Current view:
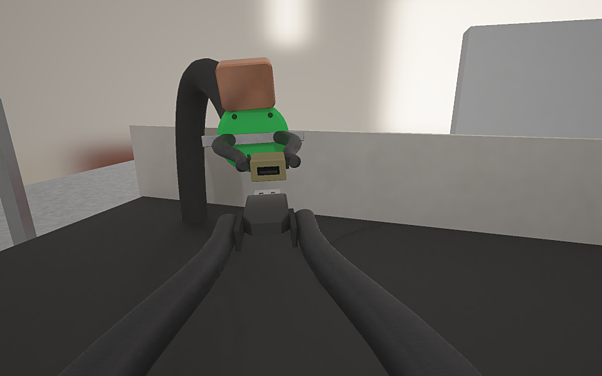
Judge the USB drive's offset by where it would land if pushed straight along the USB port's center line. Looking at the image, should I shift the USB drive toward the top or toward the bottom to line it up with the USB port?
Shift it toward the top of the image.
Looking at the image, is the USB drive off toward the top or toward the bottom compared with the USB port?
It's off toward the bottom of the image.
